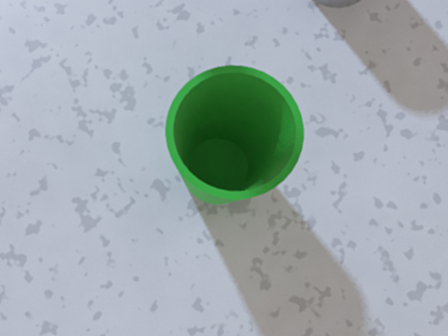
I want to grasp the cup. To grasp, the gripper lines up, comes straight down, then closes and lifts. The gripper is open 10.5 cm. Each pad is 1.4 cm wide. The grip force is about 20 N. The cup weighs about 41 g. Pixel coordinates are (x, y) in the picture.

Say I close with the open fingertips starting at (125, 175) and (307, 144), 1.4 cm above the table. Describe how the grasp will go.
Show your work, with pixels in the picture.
Way in: clear.
The fingers overlap it by 6.2 cm from their tips.
Width at the pads: 6.0 cm
Once gripped, the pads press on it head-on.
Weight: about 41 g
Center of mass: (224, 153), 0.3 cm horizontally from the middle of where it's gripped
The pads can hold that.
Answer: It's held firmly, and lifts cleanly.
